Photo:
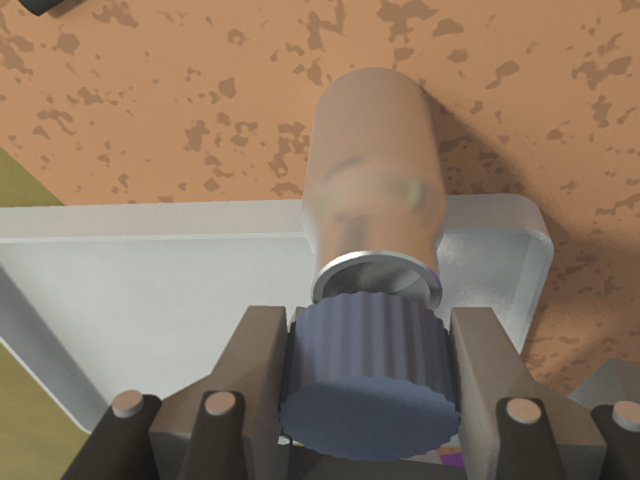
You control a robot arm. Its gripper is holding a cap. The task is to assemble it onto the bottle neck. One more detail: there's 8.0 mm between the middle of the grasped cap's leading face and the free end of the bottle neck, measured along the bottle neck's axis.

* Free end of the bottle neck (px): (375, 298)
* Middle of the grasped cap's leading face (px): (367, 343)
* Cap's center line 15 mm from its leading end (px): (367, 405)
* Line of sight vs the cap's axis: 56°
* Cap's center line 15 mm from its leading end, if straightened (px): (367, 405)
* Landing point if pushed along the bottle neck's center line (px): (367, 314)
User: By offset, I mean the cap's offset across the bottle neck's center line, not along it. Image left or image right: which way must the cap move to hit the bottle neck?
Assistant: Image right
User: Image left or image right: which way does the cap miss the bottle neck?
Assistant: Image left
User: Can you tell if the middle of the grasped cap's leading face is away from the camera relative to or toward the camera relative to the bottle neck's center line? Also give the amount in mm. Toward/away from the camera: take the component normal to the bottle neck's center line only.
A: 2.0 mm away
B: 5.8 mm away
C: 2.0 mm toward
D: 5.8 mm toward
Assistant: B
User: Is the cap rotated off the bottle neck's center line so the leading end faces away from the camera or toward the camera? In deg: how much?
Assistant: 0°
